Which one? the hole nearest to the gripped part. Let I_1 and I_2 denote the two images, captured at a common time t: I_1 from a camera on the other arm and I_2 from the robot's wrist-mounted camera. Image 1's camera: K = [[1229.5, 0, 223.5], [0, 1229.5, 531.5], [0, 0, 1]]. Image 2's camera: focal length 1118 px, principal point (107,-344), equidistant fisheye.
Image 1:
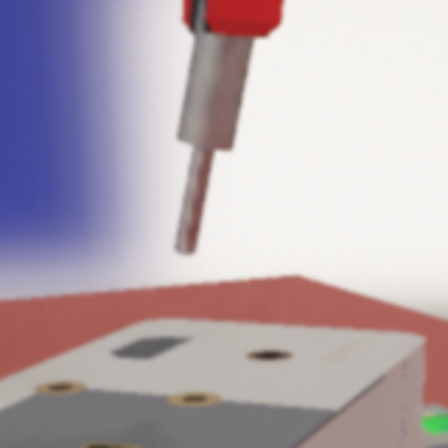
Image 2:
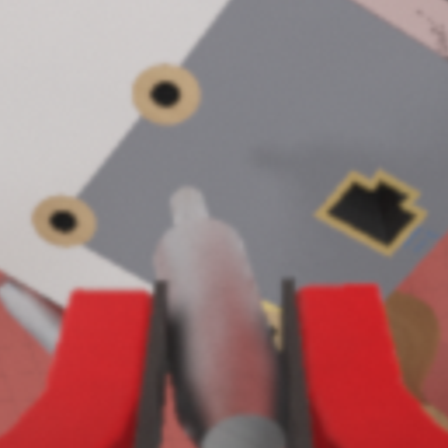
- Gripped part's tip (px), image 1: (184,254)
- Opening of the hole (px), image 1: (194,399)
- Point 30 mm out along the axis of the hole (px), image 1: (189,227)
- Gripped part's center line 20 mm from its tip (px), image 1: (207,132)
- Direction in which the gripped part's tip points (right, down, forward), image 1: [-0.20, 0.89, 0.42]
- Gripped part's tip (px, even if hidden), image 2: (186,200)
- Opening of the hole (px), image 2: (165,94)
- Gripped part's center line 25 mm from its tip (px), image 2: (206,284)
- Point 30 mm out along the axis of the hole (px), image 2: (149,205)
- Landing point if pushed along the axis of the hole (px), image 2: (195,104)
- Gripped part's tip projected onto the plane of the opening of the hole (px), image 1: (189,405)
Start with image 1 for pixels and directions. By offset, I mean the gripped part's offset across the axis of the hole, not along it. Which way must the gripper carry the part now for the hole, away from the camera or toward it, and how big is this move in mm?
Away from the camera, 4 mm.
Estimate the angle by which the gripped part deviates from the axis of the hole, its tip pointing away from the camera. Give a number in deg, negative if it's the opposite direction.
+5
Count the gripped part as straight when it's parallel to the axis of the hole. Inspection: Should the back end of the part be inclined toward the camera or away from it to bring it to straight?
The back end should be inclined 5° away from the camera.
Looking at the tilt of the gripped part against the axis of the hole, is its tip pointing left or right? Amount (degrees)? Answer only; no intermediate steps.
12° left
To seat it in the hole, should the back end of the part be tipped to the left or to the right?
left
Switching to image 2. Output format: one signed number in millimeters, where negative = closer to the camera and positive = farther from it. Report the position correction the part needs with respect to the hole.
-1
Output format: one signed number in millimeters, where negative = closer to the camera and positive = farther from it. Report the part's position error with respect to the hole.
1
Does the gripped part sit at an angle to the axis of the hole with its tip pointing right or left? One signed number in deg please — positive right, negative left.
-6
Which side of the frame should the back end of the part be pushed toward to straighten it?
Left
